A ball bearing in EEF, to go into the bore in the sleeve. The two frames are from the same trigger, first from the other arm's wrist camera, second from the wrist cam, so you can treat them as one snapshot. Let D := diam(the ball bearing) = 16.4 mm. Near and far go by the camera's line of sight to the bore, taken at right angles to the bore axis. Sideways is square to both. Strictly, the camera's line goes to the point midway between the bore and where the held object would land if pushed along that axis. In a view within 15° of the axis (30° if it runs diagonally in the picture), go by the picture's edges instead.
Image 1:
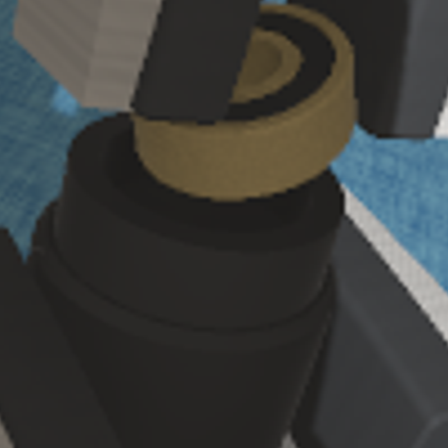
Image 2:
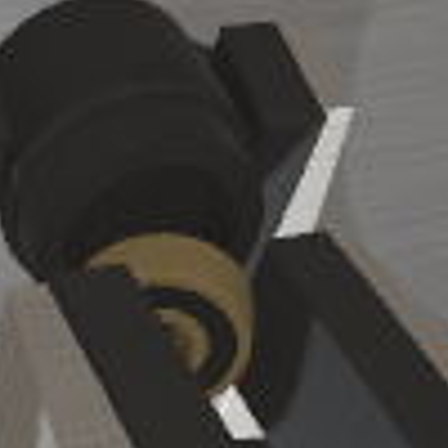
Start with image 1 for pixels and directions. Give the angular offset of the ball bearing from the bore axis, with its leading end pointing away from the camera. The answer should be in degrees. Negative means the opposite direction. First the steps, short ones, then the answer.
If it were straight, the ball bearing would be seen about 67° from end-on
It's seen about 54° from end-on
Its tail end leans 67 - 54 = 13° toward the camera, so its leading end points away from the camera
Answer: 13
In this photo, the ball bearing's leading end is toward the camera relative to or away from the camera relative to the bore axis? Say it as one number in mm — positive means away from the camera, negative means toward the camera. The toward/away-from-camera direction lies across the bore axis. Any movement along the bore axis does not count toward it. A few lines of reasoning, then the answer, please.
Image 1: leading end at [245, 124], bore at [208, 172]
Image 2: leading end at [160, 308], bore at [151, 242]
Let g be the gap along the axis, d the offset away from image 1's camera, and s the offset to the right in image 1
s ≈ 1.9 mm
In image 1 it looks 3.8 mm out along the axis: 0.9 g + 0.44 d = 3.8
In image 2 it looks -1.6 mm across the axis (right is positive): 0.94 d + 0.33 s = -1.6
Solving: g = 5.4 mm, d = -2.4 mm
Answer: -2.4
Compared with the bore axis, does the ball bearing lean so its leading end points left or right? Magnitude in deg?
Right, 16 degrees
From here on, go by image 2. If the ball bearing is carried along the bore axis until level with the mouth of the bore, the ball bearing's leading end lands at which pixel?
[144, 268]
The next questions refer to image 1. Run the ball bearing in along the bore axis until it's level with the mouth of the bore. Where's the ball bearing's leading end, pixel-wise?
[228, 192]
